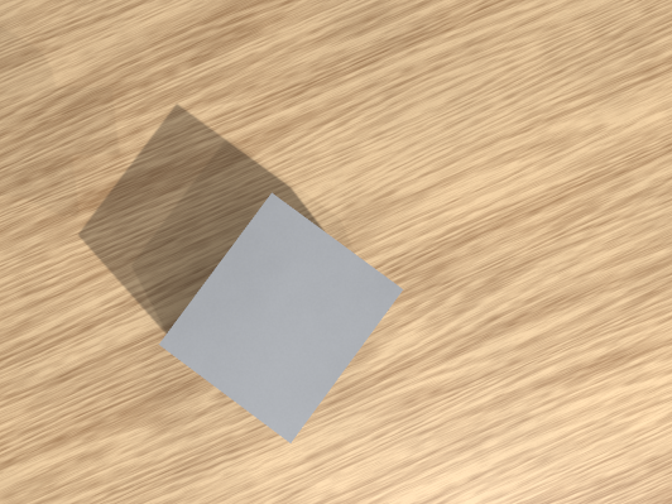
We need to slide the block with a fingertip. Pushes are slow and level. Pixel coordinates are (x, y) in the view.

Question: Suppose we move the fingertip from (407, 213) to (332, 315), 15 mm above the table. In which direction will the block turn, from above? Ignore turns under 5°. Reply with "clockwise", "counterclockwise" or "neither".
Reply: clockwise
